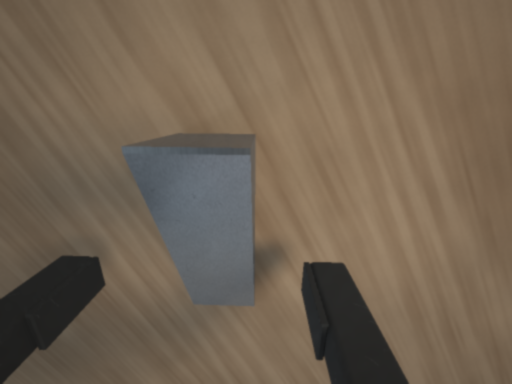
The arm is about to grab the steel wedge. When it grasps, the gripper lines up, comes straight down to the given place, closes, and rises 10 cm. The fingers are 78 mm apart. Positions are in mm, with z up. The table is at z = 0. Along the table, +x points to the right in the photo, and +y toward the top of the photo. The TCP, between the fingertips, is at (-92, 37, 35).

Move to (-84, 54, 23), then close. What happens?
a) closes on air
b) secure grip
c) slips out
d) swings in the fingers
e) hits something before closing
b
